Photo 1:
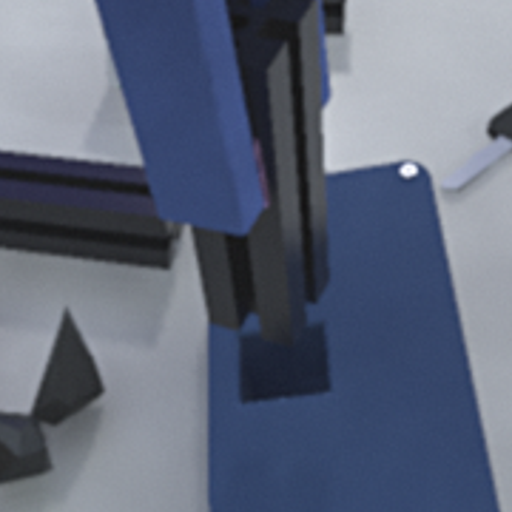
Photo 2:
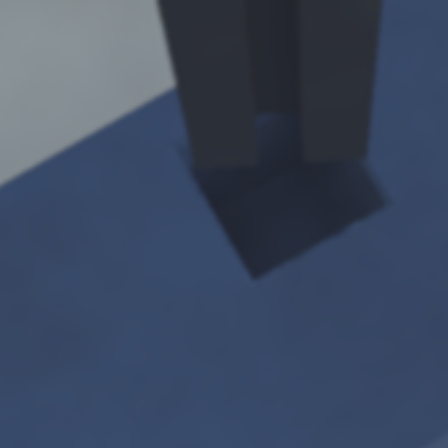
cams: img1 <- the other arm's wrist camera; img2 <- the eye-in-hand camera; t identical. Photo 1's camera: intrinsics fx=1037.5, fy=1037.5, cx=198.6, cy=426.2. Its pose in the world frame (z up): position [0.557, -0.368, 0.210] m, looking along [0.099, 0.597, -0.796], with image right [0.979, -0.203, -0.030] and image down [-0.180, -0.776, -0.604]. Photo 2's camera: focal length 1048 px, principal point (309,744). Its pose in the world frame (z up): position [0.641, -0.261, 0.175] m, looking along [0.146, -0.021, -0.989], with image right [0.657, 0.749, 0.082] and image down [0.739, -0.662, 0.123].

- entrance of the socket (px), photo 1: (282,361)
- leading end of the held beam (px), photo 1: (269,301)
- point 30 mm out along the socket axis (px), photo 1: (262,270)
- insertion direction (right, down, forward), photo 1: [0.20, 0.59, 0.78]
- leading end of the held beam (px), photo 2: (276,74)
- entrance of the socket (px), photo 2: (281,174)
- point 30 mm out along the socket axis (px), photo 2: (272,12)
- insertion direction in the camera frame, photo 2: [0.00, 0.03, 1.00]
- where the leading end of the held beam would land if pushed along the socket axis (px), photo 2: (281,175)
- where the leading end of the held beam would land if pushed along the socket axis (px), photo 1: (282,361)
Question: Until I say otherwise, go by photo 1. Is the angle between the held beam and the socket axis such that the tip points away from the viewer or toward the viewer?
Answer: away
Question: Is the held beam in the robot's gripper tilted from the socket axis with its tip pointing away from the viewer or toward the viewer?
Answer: away
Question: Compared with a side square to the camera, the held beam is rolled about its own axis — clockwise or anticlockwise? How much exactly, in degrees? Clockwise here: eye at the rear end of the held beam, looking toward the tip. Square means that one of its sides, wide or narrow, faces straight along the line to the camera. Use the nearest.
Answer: 29.1° clockwise
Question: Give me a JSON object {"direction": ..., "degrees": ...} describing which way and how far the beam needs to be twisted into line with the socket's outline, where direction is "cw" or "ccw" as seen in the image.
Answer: {"direction": "ccw", "degrees": 26.7}
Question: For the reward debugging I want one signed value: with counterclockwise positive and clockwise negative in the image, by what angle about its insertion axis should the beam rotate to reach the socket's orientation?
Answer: 26.7°
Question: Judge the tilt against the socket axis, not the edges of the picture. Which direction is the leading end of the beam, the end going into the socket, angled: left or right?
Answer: left
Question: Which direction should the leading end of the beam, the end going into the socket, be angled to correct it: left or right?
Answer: right
